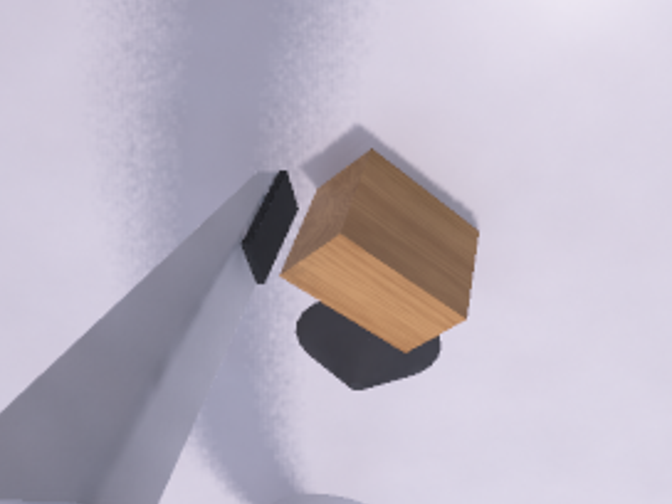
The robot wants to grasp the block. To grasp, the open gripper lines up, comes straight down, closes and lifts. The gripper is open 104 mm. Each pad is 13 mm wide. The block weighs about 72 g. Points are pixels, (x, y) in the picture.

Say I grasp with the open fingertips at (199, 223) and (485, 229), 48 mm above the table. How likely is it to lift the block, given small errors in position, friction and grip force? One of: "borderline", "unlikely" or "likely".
unlikely
